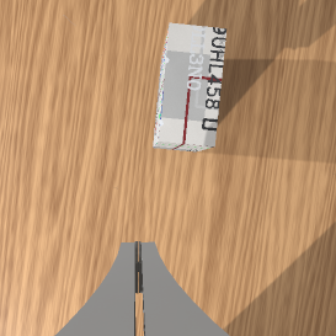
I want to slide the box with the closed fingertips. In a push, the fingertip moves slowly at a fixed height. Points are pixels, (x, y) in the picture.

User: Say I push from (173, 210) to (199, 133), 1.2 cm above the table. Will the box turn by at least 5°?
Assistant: Yes
